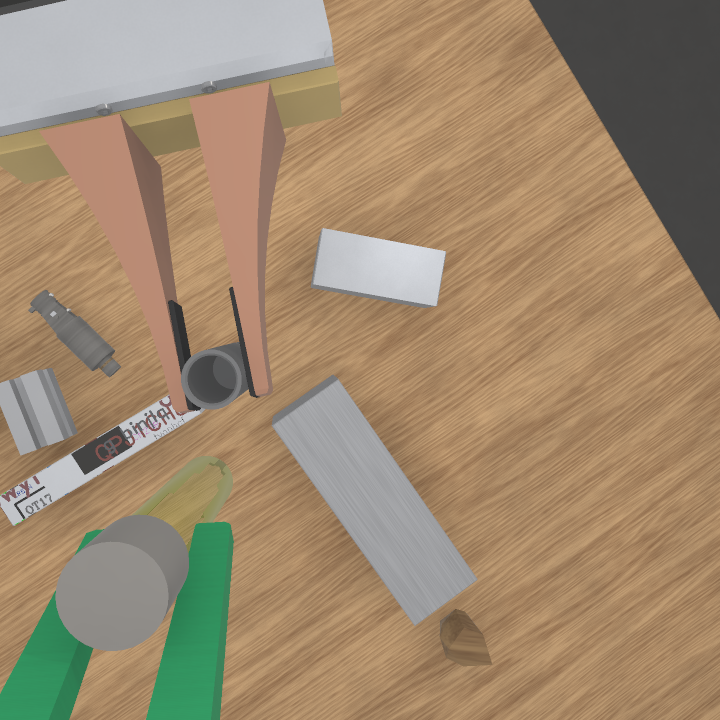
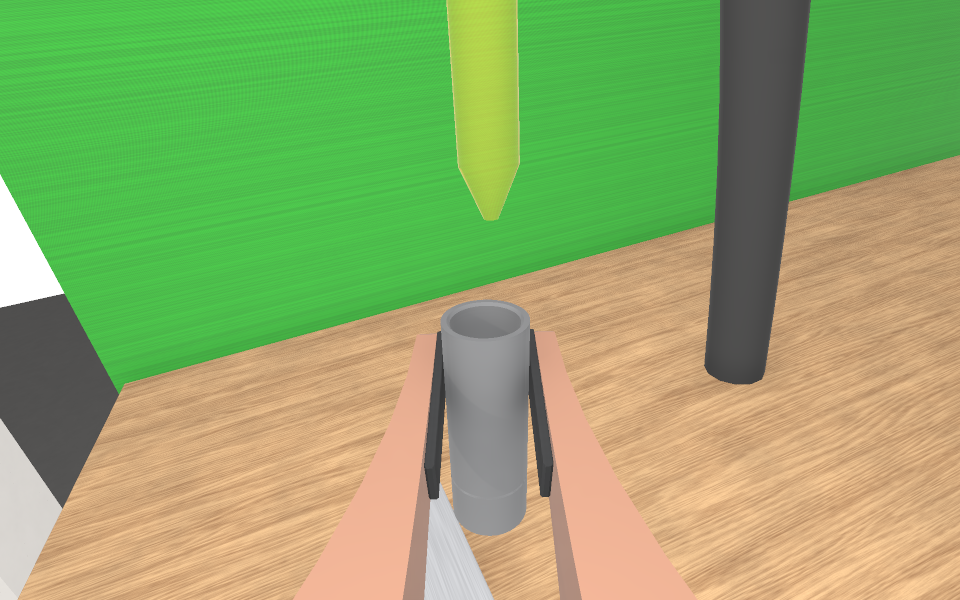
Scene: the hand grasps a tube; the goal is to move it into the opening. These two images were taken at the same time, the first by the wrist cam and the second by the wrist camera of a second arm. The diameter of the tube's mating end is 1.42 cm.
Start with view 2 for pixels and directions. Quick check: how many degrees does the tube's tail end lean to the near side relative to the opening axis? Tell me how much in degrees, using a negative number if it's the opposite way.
1
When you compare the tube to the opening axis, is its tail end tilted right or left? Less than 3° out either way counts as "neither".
neither
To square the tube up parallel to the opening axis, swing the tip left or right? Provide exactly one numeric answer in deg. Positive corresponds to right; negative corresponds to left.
-1
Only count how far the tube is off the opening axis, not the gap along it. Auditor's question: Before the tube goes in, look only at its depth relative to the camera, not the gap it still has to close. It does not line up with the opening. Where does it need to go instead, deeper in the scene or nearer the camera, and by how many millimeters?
Nearer the camera, 25.3 mm
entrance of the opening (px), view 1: [211, 379]
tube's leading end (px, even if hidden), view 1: [214, 471]
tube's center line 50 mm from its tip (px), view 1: [172, 522]
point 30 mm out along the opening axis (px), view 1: [187, 391]
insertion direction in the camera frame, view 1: [-0.02, -0.07, 1.00]
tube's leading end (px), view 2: [491, 218]
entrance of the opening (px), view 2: [485, 318]
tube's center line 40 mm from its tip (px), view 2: [483, 28]
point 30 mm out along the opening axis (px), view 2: [481, 170]
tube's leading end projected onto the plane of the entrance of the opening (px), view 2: [492, 272]
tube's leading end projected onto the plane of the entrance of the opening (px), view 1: [223, 461]
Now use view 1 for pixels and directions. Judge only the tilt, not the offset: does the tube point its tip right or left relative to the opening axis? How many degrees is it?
left, 1°
